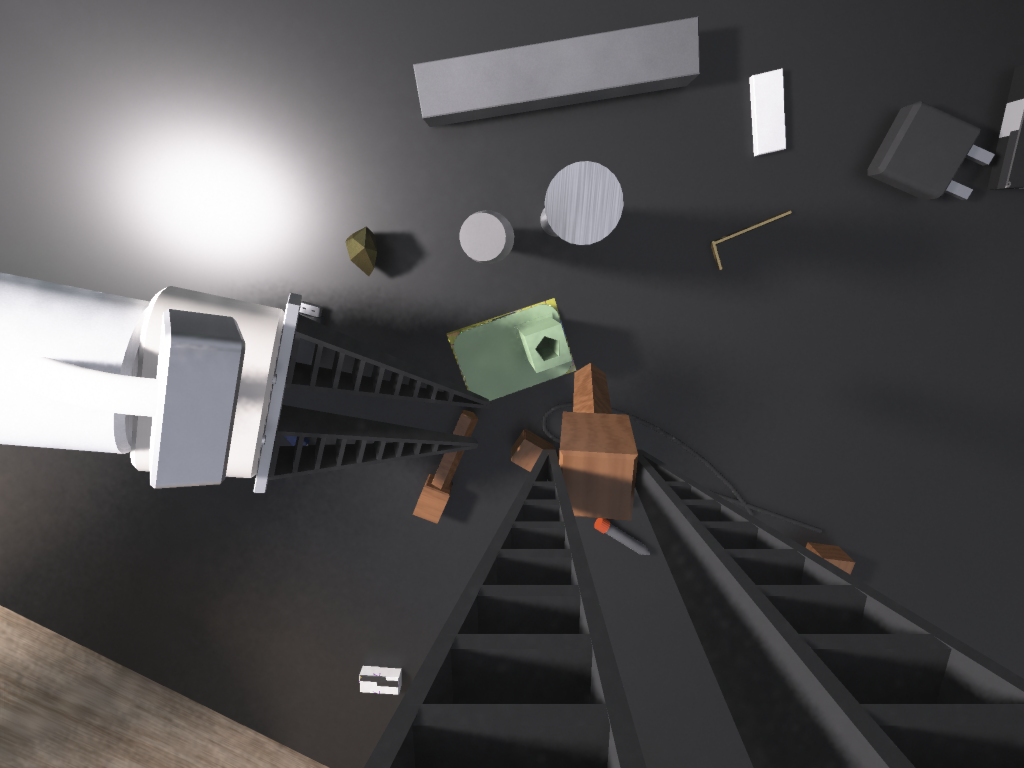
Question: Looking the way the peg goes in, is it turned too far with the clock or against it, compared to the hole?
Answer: With it
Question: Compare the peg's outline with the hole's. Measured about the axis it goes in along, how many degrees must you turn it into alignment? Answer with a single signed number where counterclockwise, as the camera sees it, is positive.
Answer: +18 degrees
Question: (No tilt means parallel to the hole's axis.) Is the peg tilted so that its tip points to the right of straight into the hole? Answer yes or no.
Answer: yes
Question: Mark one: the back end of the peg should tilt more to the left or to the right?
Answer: right
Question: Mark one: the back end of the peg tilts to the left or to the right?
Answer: left
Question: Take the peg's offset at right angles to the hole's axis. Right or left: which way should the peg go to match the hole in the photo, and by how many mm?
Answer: Left, 2.8 mm
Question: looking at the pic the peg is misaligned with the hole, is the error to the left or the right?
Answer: to the right
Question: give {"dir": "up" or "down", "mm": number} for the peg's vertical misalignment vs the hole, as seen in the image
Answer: {"dir": "up", "mm": 3.1}
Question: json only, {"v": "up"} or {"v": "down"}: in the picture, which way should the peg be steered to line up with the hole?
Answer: {"v": "down"}
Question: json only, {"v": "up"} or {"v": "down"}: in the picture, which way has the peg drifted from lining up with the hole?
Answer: {"v": "up"}
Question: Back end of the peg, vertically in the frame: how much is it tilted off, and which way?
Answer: 5°, down
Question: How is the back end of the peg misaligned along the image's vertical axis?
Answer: Tilted down
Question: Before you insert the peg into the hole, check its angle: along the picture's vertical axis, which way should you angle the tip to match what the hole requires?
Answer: Down
